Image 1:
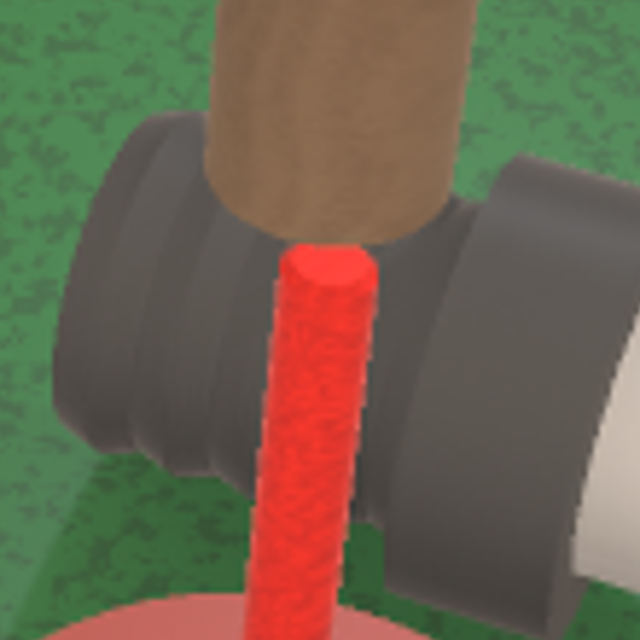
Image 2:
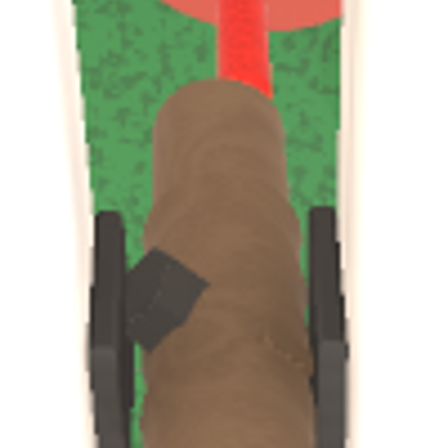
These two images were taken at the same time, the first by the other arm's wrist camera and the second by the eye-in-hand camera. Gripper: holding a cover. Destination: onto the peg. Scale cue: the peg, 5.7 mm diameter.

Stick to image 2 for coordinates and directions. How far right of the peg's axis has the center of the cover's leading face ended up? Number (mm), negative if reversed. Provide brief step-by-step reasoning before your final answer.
Leading end at x=218, y=133, peg at x=245, y=97
Gap along the axis ≈ 8.7 mm
Pushed straight on, it lands at x=216, y=88
Its miss has a component of 28.8 px left
Scale that way ≈ 9.41 px/mm
Offset = 28.8 / 9.41 = 3.1 mm
=> -3.1
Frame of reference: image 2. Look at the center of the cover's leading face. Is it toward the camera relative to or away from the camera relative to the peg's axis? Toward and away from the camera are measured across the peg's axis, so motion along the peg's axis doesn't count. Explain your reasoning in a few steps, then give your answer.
Image 2: leading end at x=218, y=133, peg at x=245, y=97
Image 1: leading end at x=327, y=172, peg at x=330, y=260
Let g be the gap along the axis, d the offset away from image 2's camera, and s the offset to the right in image 2
s ≈ -3.1 mm
In image 2 it looks 3.4 mm out along the axis: 0.53 g + 0.85 d + 0.01 s = 3.4
In image 1 it looks 4.7 mm out along the axis: 0.78 g + 0.12 d + 0.62 s = 4.7
Solving: g = 8.7 mm, d = -1.4 mm
=> Toward
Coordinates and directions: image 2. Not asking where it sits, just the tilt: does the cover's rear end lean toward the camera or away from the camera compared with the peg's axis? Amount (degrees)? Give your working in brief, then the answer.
If it were straight, the cover would be seen about 33° from end-on
It's seen about 33° from end-on
Its rear end leans 33 - 33 = 0°
=> 0 deg
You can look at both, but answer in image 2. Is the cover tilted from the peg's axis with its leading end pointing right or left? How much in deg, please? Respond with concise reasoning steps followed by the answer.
Leading end at x=218, y=133
30 mm back along its center line: x=224, y=315
If it were straight, that would be at x=224, y=315
The difference has a component of 0.0 px left
At about 10.97 px/mm, that's 0.0 / 10.97 = 0.0 mm
Its rear end leans asin(0.0 / 30) = 0° that way
=> 0 deg
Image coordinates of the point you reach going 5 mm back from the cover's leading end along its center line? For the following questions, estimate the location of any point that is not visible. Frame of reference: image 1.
x=336, y=98
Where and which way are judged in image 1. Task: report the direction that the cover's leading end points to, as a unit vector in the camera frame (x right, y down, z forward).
[-0.08, 0.76, 0.64]
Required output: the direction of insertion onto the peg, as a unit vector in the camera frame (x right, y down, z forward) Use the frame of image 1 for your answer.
[-0.08, 0.76, 0.64]
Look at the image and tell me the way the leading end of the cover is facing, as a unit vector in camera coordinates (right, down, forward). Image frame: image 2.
[-0.04, -0.70, 0.71]
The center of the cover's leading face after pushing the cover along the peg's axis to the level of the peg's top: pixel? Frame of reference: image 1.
x=314, y=295
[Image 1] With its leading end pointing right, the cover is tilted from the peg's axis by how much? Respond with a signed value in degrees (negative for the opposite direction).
0
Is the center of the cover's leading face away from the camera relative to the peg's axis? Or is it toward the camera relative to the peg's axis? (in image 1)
Toward
